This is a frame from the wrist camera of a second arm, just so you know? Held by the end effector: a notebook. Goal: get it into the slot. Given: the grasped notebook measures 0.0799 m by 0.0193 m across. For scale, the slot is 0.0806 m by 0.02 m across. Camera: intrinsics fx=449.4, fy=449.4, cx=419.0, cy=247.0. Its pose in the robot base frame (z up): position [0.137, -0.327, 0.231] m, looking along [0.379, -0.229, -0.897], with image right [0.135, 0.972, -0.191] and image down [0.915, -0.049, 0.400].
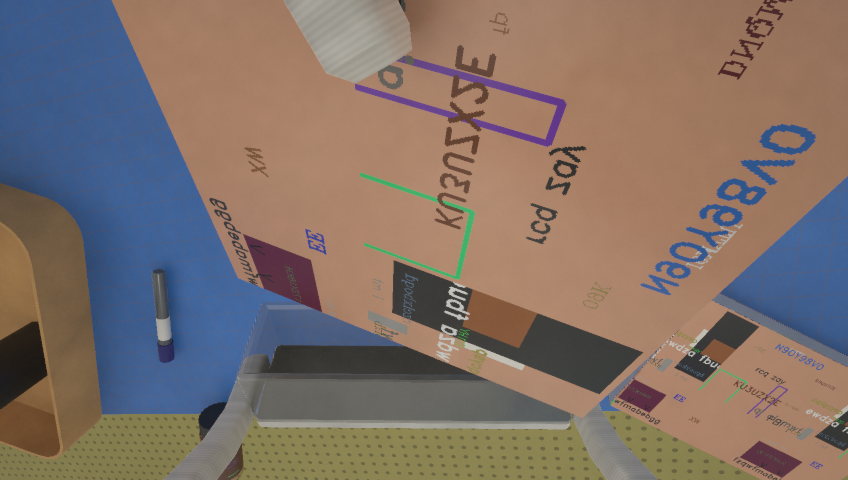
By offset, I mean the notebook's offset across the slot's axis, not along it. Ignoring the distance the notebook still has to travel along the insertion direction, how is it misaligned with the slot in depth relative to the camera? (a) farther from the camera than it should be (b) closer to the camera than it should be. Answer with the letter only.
b

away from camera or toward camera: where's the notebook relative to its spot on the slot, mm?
toward camera, 3.7 mm

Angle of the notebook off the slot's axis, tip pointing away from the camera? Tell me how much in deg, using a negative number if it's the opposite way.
10

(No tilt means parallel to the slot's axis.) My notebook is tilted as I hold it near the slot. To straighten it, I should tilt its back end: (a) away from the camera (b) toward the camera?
a

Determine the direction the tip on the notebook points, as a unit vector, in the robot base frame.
[0.85, -0.27, -0.45]

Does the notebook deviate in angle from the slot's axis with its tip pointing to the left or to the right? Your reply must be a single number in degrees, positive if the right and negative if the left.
-3

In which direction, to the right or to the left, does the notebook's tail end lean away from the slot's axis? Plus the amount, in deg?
Right, 3°

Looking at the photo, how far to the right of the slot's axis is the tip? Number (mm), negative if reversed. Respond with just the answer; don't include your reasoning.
-0.3

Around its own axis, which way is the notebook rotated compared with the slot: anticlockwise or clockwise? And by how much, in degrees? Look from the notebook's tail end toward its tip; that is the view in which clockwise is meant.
Clockwise, 22°

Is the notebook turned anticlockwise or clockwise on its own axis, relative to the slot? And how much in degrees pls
Clockwise, 22°

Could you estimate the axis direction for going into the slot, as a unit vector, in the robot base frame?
[0.93, -0.20, -0.30]

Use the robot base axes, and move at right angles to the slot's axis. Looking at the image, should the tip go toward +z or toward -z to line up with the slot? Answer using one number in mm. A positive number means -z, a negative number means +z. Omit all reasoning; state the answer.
3.5

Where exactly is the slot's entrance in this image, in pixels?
(414, 338)

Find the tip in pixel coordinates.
(414, 308)

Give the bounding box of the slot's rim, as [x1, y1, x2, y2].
[247, 307, 580, 373]

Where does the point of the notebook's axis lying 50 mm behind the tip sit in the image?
(432, 126)

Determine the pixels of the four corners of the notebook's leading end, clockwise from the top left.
(284, 224), (593, 339), (580, 415), (241, 278)

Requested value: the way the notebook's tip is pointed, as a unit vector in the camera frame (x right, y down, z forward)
[-0.06, 0.61, 0.79]

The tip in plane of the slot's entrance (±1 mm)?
No

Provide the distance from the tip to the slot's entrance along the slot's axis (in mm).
16.3 mm

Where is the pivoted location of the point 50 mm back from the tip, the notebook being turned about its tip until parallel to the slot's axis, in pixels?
(415, 95)

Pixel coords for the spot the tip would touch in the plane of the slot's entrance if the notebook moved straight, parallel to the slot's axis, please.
(413, 350)
